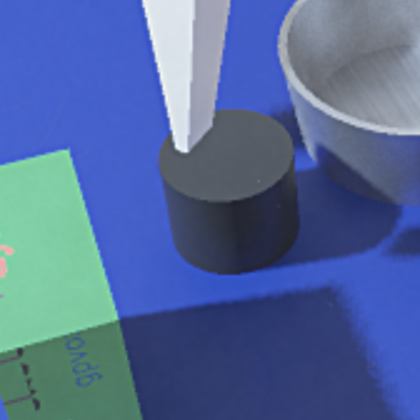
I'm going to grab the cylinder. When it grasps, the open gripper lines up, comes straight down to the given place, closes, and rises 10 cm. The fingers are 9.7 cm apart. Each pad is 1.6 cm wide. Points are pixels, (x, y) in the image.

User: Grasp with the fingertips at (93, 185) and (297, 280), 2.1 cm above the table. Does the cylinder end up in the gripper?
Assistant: No
